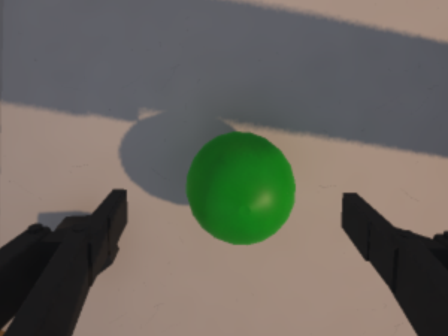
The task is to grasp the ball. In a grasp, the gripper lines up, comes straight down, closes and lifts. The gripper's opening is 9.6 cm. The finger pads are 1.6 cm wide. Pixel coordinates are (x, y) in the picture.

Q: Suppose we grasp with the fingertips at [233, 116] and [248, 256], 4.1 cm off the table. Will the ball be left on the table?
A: No.
